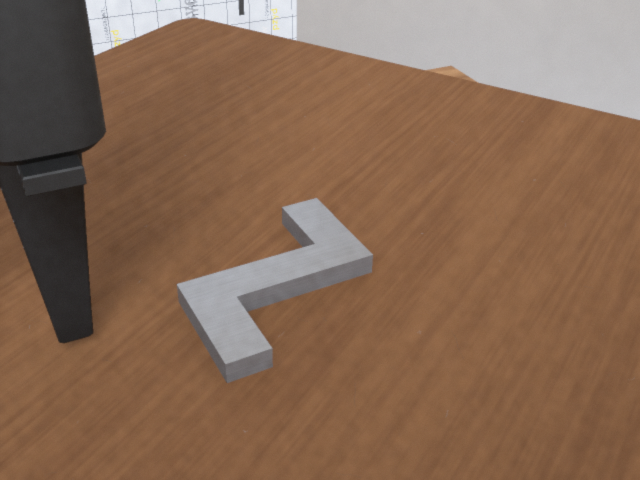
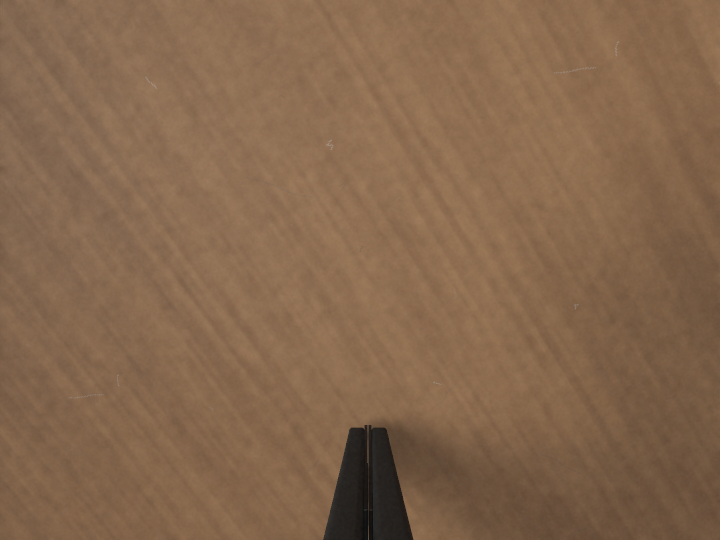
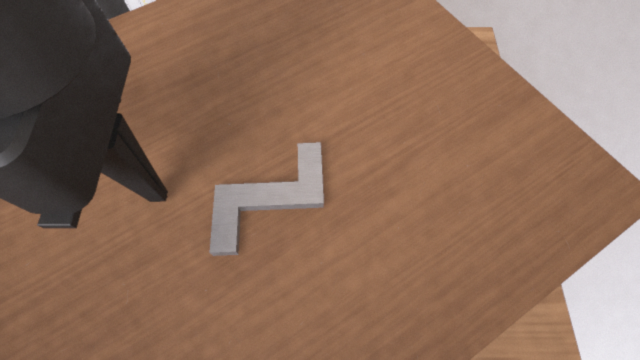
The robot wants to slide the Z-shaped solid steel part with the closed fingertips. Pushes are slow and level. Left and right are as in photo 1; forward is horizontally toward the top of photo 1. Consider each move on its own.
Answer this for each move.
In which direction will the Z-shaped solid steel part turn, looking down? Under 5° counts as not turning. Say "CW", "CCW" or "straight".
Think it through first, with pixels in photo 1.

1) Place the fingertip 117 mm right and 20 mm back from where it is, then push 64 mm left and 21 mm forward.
Center of mass: [277, 277]
Path: [366, 372] to [207, 334]
Looking along the push, its line passes 44 mm left of the center of mass.
Pushing on the left turns it clockwise.
Answer: CW

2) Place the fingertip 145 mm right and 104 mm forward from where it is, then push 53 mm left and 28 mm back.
Center of mass: [277, 277]
Path: [408, 202] to [305, 231]
Looking along the push, its line passes 27 mm right of the center of mass.
Pushing on the right turns it counterclockwise.
Answer: CCW

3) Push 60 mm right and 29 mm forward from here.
Center of mass: [277, 277]
Path: [74, 334] to [229, 291]
The line of the push goes through the center of mass.
That leaves almost no lever to turn it.
Answer: straight

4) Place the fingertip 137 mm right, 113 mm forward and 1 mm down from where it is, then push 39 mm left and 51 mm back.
Center of mass: [277, 277]
Path: [391, 195] to [317, 249]
The line of the push goes through the center of mass.
That leaves almost no lever to turn it.
Answer: straight

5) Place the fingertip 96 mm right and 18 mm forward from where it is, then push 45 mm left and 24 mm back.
Center of mass: [277, 277]
Path: [313, 307] to [200, 344]
Looking along the push, its line passes 26 mm left of the center of mass.
Pushing on the left turns it clockwise.
Answer: CW
